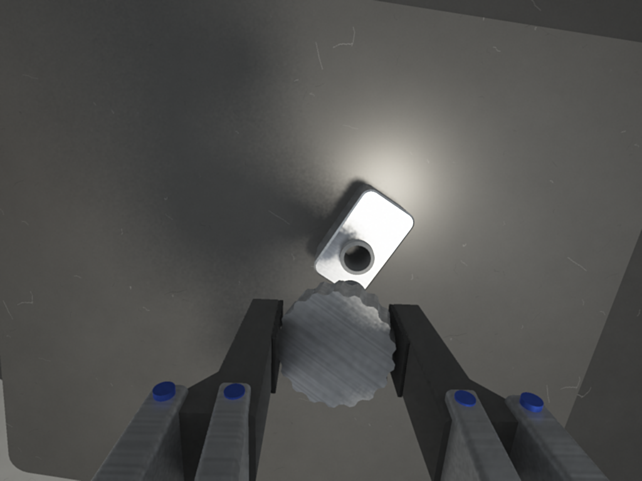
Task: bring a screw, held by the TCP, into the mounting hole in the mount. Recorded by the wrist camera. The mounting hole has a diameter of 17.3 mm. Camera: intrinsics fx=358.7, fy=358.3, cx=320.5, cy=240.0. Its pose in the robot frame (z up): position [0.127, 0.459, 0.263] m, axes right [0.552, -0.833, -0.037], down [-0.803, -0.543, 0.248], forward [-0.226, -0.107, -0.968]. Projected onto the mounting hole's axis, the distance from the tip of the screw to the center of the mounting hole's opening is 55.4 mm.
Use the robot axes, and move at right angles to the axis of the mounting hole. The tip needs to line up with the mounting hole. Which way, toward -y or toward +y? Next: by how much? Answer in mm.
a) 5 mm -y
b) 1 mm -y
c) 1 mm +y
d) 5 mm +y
a
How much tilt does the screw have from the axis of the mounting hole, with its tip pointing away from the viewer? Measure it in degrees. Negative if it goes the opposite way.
8
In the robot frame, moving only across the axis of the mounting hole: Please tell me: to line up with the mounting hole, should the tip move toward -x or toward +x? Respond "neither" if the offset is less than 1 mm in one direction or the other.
+x
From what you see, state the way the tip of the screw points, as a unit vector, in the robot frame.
[-0.03, -0.17, -0.98]
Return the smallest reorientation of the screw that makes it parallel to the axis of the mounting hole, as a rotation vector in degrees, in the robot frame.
[10, -2, 0]
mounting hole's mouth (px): (357, 258)
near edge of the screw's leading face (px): (348, 280)
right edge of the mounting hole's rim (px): (370, 256)
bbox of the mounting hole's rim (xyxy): [343, 245, 371, 271]
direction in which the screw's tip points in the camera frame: [0.17, -0.13, 0.98]
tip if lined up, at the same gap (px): (364, 292)
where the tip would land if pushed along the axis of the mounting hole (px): (346, 260)
